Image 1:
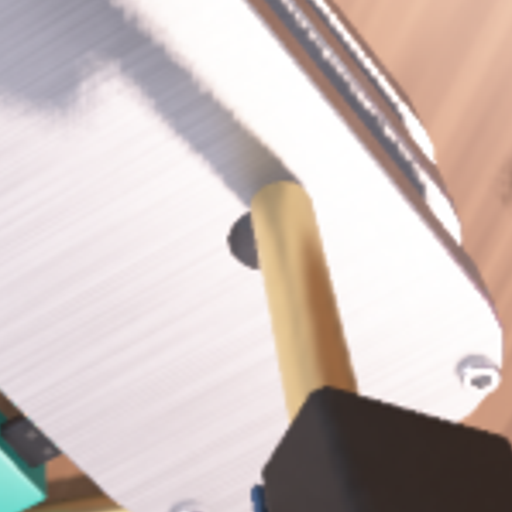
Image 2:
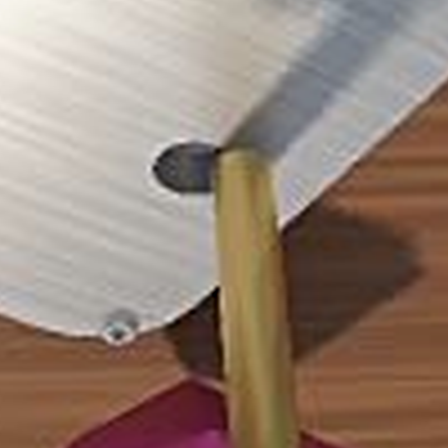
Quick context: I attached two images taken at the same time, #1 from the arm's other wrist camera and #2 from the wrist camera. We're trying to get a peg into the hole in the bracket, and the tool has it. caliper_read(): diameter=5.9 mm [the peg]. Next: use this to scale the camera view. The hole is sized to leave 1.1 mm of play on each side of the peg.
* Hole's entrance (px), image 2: [194, 169]
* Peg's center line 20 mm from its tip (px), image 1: [312, 353]
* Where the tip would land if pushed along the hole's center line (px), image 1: [280, 201]
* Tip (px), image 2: [240, 165]
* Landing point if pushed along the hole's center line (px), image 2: [240, 162]
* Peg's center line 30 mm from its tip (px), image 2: [263, 422]
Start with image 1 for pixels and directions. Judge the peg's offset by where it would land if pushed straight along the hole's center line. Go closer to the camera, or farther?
Farther.
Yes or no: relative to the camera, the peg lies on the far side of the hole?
No
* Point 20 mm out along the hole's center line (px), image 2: [195, 339]
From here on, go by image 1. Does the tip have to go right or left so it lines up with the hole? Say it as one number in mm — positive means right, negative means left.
-2
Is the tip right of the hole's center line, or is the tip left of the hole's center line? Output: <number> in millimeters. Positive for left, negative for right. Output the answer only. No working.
-2
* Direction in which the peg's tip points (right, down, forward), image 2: [-0.04, -0.79, 0.62]
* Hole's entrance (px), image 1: [269, 238]
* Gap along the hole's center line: 0 mm
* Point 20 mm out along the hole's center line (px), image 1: [306, 402]
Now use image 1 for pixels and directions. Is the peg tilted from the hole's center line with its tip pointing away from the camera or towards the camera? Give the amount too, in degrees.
Away, 4°
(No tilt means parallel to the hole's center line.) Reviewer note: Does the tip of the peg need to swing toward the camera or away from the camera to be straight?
The tip needs to swing 4° toward the camera.
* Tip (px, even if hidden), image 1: [280, 203]
